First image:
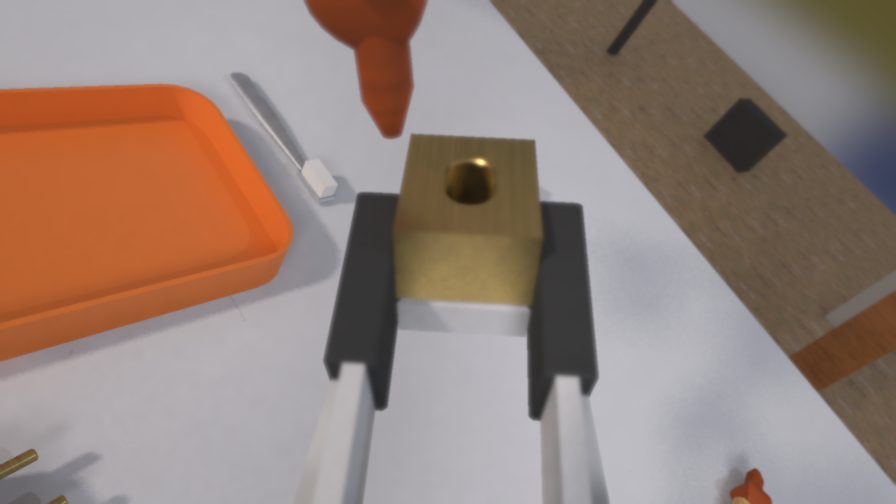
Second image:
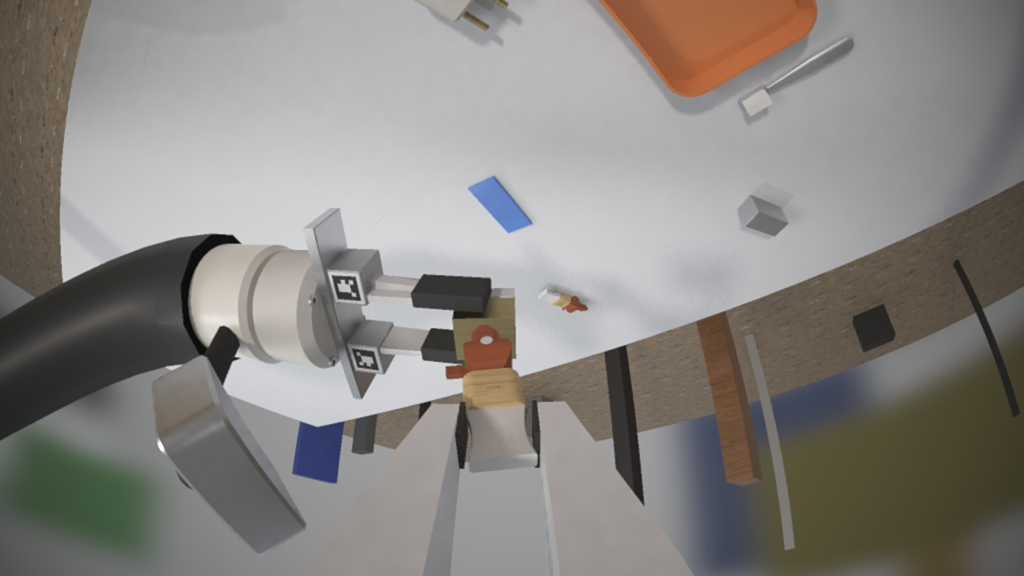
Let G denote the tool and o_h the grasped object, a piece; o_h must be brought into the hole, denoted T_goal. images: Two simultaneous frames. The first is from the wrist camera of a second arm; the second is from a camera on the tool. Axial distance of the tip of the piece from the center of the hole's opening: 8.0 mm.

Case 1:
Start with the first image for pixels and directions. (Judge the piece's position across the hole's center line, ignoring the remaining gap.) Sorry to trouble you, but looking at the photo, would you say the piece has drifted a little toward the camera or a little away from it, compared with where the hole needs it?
away
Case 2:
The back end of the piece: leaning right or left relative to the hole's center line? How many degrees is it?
left, 4 degrees
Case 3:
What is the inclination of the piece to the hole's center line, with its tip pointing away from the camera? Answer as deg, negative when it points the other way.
-7
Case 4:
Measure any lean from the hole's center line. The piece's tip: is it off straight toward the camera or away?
Toward, by 7°.
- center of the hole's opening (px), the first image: (470, 180)
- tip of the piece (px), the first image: (392, 132)
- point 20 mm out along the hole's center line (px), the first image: (476, 61)
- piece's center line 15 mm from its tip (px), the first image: (380, 29)
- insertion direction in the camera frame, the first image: [-0.02, 0.72, 0.69]
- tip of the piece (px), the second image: (483, 328)
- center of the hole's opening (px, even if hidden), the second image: (485, 339)
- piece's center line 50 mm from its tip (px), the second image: (497, 421)
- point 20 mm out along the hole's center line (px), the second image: (483, 373)
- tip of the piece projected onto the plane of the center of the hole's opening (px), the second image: (484, 315)
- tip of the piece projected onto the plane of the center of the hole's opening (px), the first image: (395, 175)
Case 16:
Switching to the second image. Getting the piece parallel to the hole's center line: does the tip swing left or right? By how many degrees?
right, 6 degrees
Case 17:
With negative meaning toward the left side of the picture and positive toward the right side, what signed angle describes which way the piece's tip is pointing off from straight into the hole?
-6°
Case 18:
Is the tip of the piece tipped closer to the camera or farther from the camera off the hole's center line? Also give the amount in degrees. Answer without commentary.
farther, 5 degrees
